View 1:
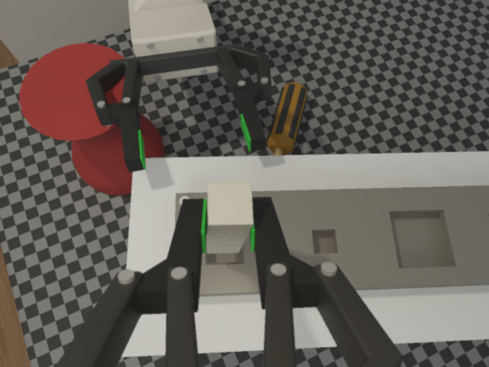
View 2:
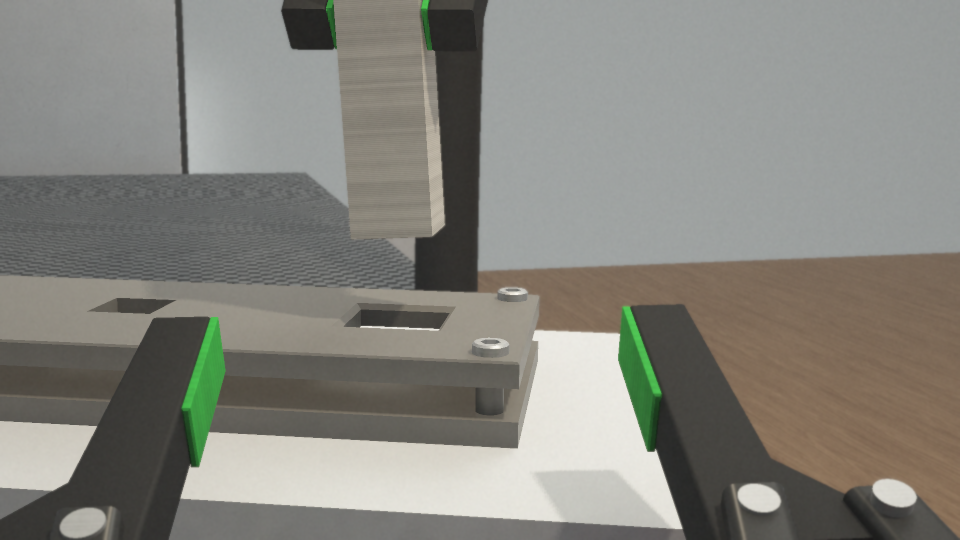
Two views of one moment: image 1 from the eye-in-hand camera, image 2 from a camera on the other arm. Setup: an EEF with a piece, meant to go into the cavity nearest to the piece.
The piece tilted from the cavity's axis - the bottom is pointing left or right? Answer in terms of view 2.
right
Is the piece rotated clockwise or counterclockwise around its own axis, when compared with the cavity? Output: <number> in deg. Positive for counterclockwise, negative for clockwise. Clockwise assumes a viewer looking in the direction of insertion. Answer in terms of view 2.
0
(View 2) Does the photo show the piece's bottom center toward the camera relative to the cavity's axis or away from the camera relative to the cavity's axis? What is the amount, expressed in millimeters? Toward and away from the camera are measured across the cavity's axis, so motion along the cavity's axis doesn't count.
toward, 0.6 mm
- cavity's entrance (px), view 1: (224, 244)
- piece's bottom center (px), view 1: (222, 237)
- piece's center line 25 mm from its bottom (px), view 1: (225, 225)
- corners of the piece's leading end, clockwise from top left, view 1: (206, 222), (237, 221), (238, 252), (206, 253)
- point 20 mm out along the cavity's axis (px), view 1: (223, 237)
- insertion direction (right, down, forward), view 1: [-0.04, 0.34, 0.94]
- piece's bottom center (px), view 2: (399, 232)
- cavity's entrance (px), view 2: (396, 315)
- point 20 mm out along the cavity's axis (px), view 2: (396, 216)
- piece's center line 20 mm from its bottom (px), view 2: (392, 129)
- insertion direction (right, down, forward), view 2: [-0.01, 0.98, 0.18]
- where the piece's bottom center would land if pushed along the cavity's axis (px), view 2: (399, 316)
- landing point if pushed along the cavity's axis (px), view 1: (223, 243)
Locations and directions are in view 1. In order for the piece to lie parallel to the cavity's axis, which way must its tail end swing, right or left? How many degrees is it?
left, 4°
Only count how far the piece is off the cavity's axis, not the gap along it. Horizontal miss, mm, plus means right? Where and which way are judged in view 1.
-0.7 mm
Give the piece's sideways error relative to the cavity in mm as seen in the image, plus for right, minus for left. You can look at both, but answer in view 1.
-0.7 mm
